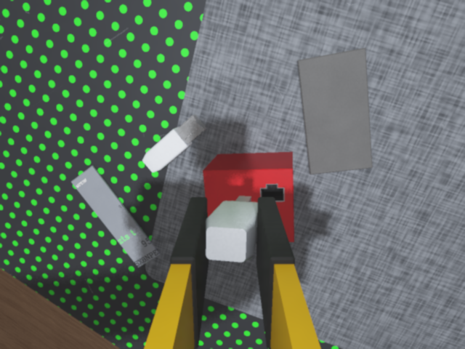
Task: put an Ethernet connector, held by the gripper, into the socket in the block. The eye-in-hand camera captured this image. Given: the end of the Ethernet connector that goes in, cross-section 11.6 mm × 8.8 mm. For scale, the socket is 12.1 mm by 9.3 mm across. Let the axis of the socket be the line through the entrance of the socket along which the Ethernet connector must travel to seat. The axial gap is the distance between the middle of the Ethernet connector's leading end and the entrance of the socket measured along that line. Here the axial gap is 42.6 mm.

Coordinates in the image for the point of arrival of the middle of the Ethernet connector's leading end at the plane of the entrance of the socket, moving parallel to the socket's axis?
(255, 178)

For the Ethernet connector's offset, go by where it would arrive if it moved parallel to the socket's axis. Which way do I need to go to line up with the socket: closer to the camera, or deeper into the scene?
Deeper into the scene.

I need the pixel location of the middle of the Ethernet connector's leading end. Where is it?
(244, 209)

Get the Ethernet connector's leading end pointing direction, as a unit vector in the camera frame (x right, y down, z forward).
[0.15, -0.10, 0.98]

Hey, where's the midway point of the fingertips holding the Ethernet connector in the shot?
(232, 231)

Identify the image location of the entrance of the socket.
(272, 194)

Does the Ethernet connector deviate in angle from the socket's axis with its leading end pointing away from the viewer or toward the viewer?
Away
